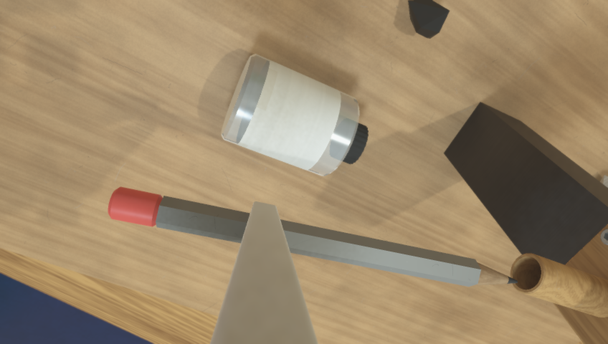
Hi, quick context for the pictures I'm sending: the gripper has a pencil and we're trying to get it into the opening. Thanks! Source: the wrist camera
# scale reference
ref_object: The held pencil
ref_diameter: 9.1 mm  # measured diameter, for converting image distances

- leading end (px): [516, 281]
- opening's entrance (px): [526, 272]
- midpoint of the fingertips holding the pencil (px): [259, 224]
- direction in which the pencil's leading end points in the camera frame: [0.96, 0.22, 0.17]
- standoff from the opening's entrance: 2.7 mm
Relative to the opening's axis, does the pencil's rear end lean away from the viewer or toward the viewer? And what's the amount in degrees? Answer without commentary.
away, 7 degrees
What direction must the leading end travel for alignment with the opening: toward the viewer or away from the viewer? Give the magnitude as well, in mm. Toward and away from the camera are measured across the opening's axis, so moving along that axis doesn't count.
toward, 0.1 mm
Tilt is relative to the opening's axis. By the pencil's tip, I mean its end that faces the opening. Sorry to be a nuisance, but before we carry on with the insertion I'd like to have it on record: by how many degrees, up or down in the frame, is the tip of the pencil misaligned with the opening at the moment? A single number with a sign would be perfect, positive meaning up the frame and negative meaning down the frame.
+6°
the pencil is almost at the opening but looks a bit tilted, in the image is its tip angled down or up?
its tip is angled up.
